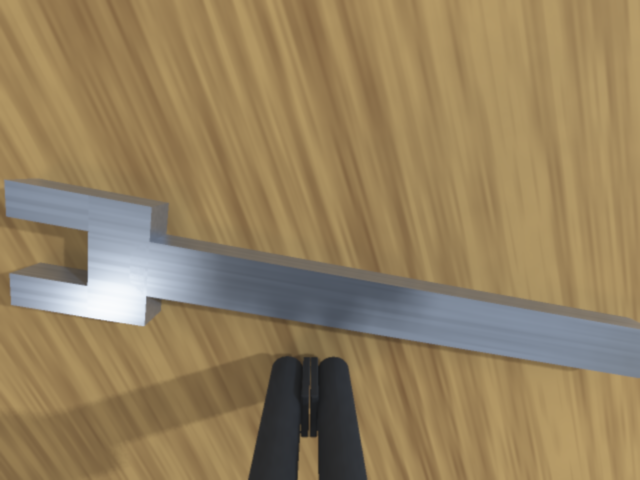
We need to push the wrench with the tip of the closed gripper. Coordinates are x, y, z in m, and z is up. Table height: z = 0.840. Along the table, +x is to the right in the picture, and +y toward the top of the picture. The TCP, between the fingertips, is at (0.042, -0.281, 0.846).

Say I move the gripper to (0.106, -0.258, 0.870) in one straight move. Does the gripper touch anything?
No
